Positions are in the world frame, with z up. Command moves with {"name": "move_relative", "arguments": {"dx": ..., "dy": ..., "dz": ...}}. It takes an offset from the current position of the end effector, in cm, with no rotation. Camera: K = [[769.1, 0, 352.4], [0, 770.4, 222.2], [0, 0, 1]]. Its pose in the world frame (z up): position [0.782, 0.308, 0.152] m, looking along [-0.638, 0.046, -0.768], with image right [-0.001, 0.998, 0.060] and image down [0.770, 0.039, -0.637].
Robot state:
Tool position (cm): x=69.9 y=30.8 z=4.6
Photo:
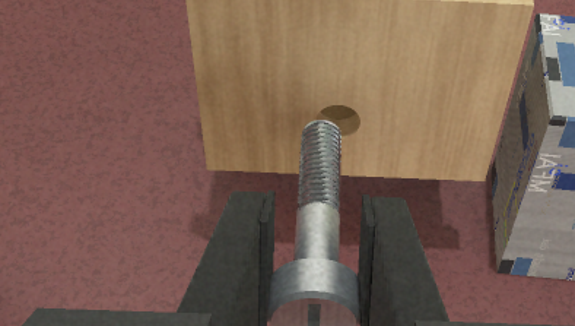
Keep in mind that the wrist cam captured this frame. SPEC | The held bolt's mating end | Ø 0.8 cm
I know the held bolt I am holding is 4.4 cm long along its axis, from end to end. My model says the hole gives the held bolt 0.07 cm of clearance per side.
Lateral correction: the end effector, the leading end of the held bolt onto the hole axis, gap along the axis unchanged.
{"name": "move_relative", "arguments": {"dx": 0.0, "dy": 0.3, "dz": -0.4}}
